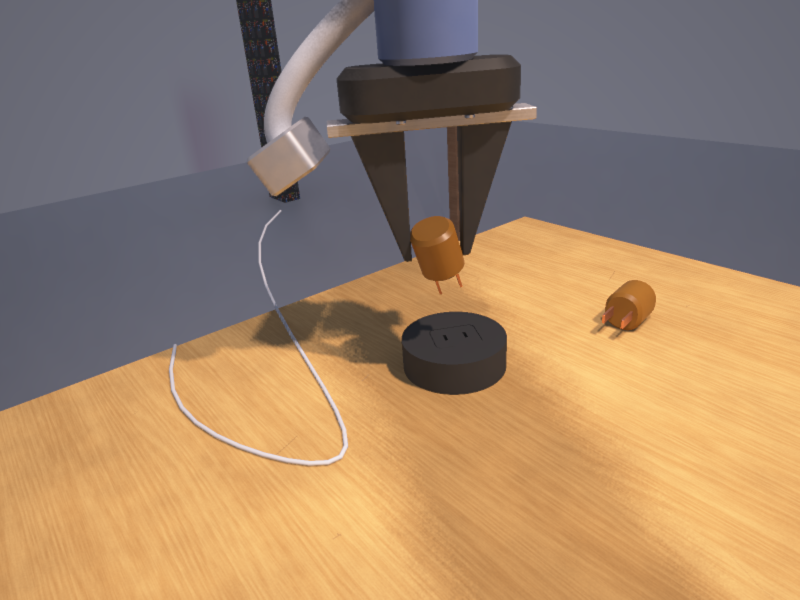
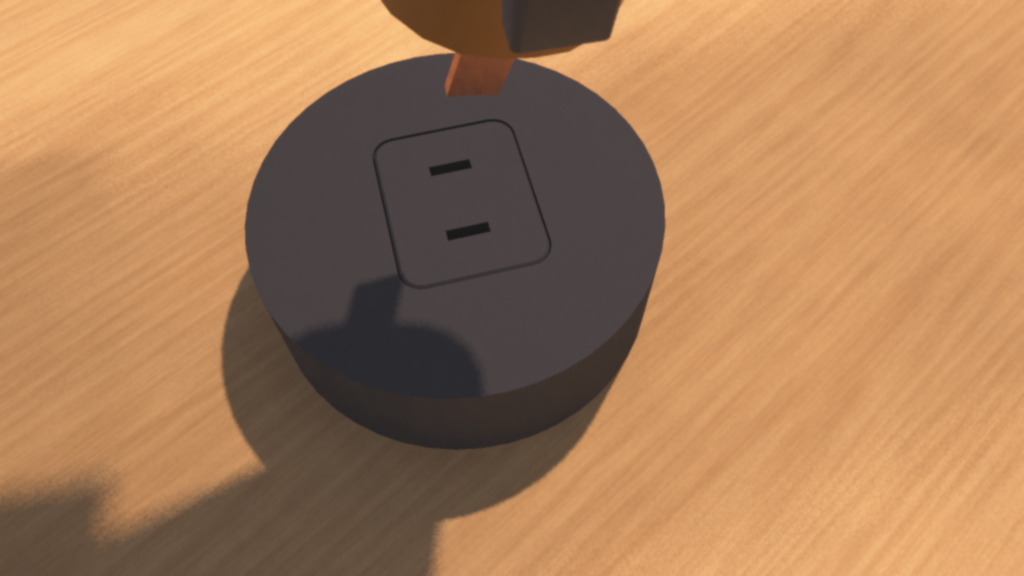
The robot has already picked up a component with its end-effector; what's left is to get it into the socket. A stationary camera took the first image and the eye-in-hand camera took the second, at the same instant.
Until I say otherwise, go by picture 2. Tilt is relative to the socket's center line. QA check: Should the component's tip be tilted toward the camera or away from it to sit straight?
The tip should be tilted 15° toward the camera.
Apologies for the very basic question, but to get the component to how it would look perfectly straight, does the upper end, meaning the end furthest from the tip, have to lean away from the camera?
Yes
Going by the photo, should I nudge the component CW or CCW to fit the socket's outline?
Nudge it 3° CCW.
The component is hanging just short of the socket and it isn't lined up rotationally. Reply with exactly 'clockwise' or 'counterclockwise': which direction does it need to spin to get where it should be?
counterclockwise
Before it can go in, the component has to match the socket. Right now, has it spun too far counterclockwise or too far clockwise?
clockwise
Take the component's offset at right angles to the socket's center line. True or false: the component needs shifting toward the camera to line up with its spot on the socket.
False
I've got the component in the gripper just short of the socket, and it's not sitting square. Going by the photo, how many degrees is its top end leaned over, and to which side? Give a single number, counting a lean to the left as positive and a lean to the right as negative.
-13°
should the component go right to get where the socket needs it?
no
